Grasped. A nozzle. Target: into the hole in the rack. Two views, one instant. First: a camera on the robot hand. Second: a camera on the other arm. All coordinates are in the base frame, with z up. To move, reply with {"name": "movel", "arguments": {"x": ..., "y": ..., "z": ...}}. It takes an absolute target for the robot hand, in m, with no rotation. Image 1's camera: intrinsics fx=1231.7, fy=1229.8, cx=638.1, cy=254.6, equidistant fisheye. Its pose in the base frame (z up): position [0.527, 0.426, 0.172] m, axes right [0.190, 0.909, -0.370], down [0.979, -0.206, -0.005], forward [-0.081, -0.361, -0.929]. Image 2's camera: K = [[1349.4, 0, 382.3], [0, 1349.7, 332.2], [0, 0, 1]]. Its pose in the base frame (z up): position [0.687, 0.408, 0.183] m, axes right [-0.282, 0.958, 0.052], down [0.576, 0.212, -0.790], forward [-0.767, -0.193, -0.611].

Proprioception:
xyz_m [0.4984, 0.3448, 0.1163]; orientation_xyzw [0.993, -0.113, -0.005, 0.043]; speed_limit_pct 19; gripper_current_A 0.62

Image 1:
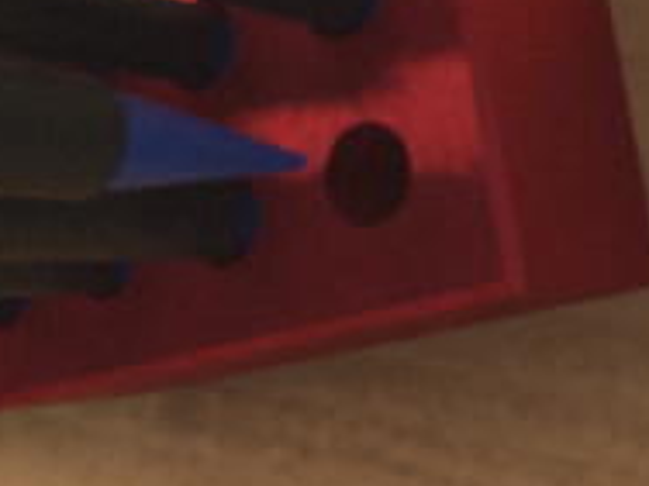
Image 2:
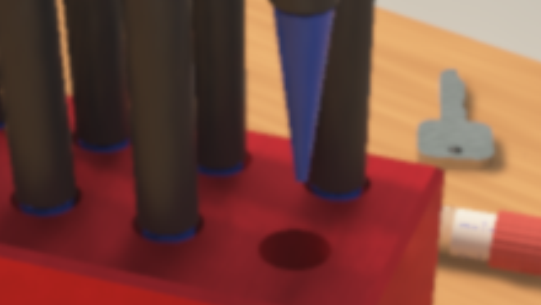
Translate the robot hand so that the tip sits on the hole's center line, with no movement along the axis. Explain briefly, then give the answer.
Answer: Now at [0.4984, 0.3448, 0.1163]
Move by [0.0002, -0.0009, 0.0000]
x: 0.4984 + 0.0002 = 0.4986
y: 0.3448 - 0.0009 = 0.3439
z: 0.1163 + 0.0000 = 0.1163
=> {"name": "movel", "arguments": {"x": 0.4986, "y": 0.3439, "z": 0.1163}}
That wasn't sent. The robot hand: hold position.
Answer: {"name": "movel", "arguments": {"x": 0.4984, "y": 0.3448, "z": 0.1163}}
